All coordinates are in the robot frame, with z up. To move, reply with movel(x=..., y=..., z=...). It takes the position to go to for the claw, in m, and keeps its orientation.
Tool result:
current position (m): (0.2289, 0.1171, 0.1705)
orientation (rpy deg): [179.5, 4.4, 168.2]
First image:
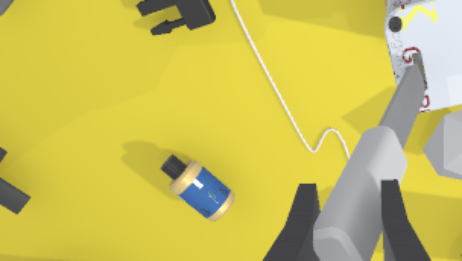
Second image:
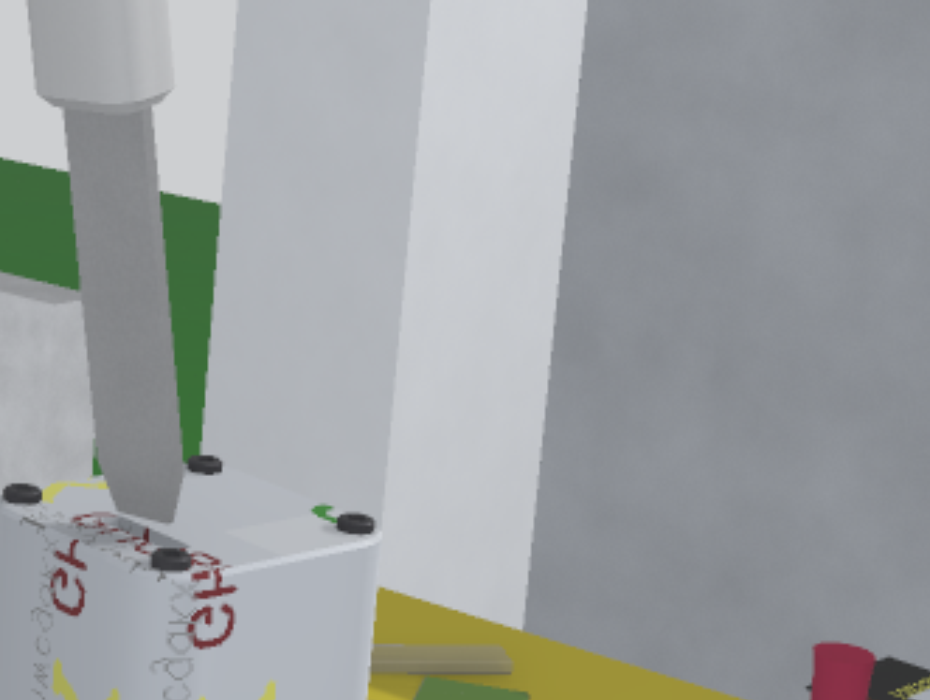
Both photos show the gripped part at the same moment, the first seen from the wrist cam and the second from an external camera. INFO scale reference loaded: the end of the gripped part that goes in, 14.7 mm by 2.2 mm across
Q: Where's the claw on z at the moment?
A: 0.1705
